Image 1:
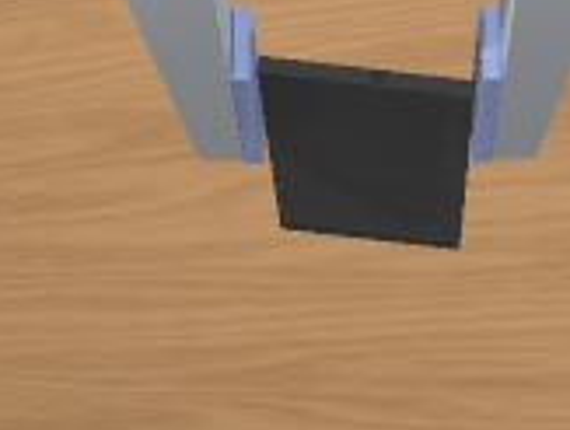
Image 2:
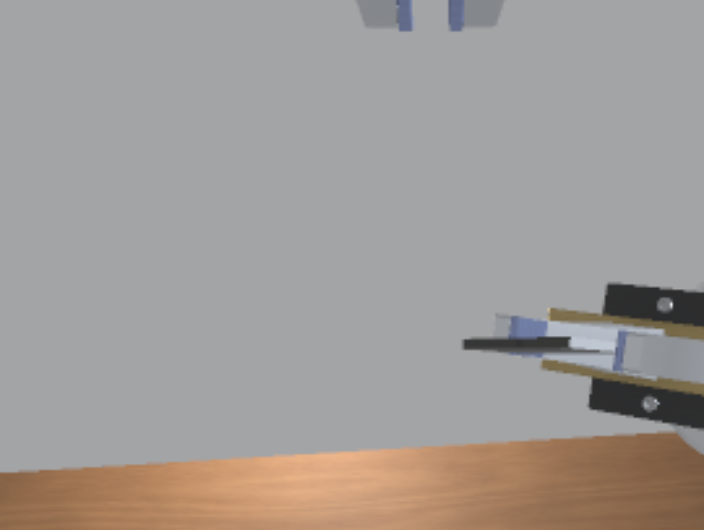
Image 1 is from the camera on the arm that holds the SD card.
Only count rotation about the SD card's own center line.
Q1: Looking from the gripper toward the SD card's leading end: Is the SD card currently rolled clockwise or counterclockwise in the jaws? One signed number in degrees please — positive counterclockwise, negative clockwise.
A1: -8
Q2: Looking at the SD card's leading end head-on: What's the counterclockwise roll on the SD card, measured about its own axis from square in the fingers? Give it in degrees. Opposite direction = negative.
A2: 8
